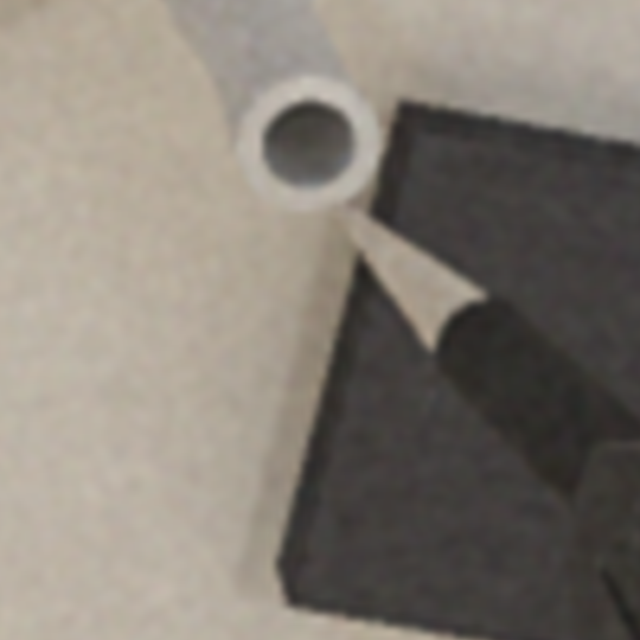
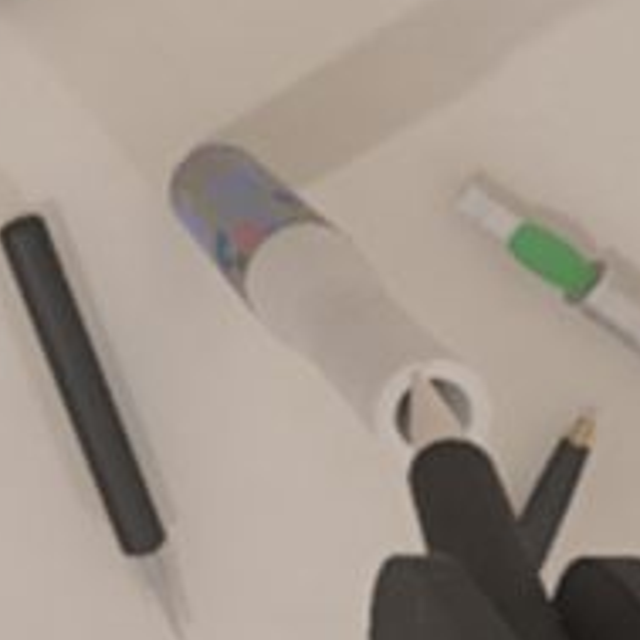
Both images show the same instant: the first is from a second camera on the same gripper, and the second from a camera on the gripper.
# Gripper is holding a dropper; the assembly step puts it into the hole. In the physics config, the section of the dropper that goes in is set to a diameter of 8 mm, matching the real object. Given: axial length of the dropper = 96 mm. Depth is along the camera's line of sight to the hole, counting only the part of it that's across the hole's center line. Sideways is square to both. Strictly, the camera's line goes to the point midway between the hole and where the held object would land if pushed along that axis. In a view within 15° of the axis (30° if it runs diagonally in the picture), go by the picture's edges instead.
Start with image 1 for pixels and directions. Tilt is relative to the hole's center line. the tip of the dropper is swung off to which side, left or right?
left
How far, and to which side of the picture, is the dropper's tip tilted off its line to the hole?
10° to the left
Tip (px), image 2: x=416, y=374
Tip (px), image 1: x=340, y=208
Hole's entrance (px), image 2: x=433, y=415
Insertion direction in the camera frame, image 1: [0.01, -0.27, 0.96]
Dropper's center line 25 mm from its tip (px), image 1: x=432, y=296
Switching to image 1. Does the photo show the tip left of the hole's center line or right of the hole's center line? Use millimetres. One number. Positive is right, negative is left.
0.3
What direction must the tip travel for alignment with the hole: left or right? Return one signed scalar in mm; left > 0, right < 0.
0.3
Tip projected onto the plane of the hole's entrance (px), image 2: x=411, y=368
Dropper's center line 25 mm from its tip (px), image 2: x=439, y=441
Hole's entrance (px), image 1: x=309, y=145
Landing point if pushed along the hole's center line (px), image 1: x=337, y=200
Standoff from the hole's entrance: 2.4 mm
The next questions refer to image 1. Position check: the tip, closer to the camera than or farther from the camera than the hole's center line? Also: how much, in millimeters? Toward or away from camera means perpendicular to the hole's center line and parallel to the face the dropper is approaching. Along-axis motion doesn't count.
7.2 mm farther
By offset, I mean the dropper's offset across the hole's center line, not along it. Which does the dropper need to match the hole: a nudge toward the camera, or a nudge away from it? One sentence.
It needs a nudge toward the camera.
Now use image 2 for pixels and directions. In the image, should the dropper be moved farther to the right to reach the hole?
Yes
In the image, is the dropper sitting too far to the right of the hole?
No
